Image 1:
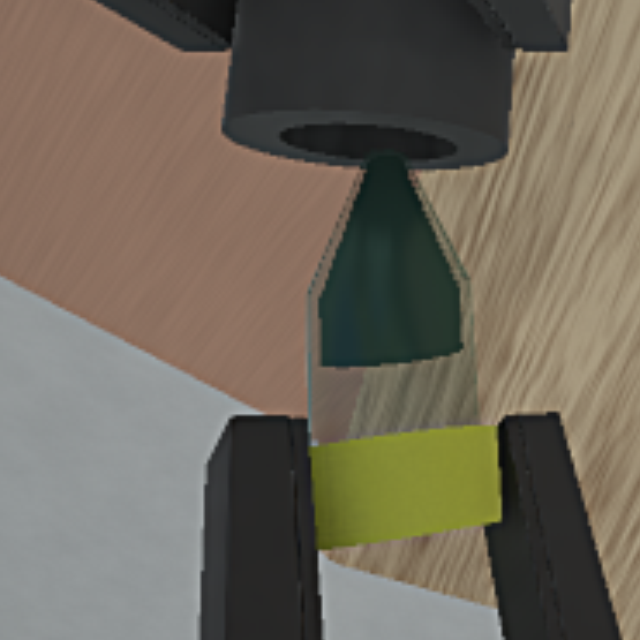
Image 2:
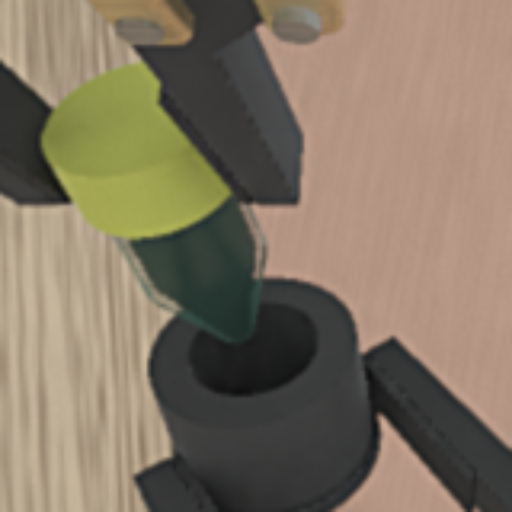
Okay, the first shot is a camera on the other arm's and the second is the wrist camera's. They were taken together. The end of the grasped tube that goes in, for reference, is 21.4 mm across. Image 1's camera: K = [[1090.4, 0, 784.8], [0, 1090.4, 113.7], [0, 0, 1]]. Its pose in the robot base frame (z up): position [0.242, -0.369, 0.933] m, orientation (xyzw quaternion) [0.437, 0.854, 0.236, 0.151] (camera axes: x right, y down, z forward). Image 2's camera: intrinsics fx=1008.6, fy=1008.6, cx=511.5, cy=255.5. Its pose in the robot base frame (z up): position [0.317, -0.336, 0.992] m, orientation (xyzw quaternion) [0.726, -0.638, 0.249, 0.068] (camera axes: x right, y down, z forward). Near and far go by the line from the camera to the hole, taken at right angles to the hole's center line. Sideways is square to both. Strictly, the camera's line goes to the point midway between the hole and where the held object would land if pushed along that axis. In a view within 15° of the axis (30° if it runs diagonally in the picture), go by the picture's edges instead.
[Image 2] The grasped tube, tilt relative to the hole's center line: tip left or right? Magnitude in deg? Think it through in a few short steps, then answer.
Tip at (239, 331)
50 mm back along its center line: (134, 122)
If it were straight, that would be at (174, 96)
The difference has a component of 44.3 px left
At about 7.13 px/mm, that's 44.3 / 7.13 = 6.2 mm
Its back end leans asin(6.2 / 50) = 7° that way, so its tip points right
=> right, 7°

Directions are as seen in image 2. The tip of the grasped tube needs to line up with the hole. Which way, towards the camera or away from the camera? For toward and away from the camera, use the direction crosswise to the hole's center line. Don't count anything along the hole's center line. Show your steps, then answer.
Image 2: tip at (239, 331), hole at (253, 347)
Image 1: tip at (385, 154), hole at (370, 143)
Let g be the gap along the axis, d the offset away from image 2's camera, and s the offset to the right in image 2
s ≈ -1.8 mm
In image 2 it looks 3.4 mm out along the axis: 0.72 g + 0.7 d = 3.4
In image 1 it looks 1.4 mm out along the axis: 0.98 g + 0.21 d + 0.02 s = 1.4
Solving: g = 0.5 mm, d = 4.3 mm
=> towards

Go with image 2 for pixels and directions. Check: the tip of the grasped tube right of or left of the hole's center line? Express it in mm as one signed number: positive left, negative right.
1.8

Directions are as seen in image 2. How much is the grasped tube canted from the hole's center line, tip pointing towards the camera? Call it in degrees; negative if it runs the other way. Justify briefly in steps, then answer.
Tip at (239, 331)
50 mm back along its center line: (134, 122)
If it were straight, that would be at (174, 96)
The difference has a component of 14.2 px towards the camera
At about 3.55 px/mm, that's 14.2 / 3.55 = 4.0 mm
Its back end leans asin(4.0 / 50) = 5° that way, so its tip points away from the camera
=> -5
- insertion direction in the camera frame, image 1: [0.00, -0.97, 0.25]
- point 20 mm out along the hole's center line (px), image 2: (231, 263)
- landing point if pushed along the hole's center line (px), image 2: (239, 334)
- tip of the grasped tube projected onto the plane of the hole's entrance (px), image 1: (385, 151)
